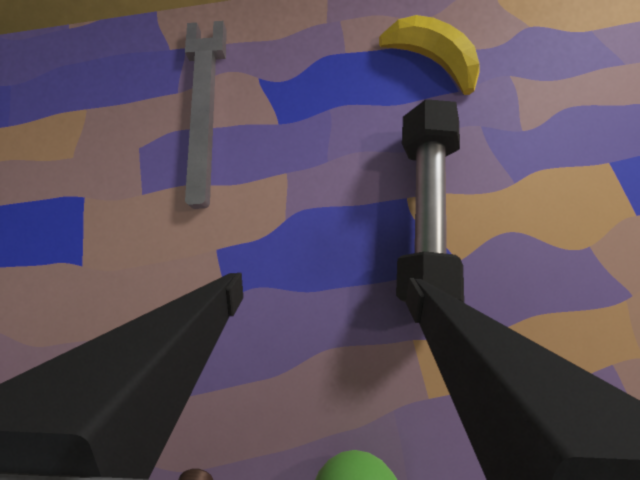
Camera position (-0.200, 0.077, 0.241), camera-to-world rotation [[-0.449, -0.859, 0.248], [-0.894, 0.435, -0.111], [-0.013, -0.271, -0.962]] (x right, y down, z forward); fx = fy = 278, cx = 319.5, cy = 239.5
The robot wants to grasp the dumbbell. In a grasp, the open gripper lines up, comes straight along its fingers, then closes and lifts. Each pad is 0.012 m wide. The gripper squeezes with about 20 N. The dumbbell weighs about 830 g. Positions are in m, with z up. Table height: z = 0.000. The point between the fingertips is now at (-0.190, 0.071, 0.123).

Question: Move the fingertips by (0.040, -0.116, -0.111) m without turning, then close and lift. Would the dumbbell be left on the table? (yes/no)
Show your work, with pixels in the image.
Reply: Open fingertips: (381, 199) and (460, 201)
Their height above the table: 0.012 m
Way in: clear.
The fingers overlap it by 0.031 m from their tips.
Width at the pads: 0.024 m
Once gripped, the pads press on it about 5° from head-on.
Weight: about 830 g
Center of mass: (430, 200)
The pads can hold that.
Answer: no
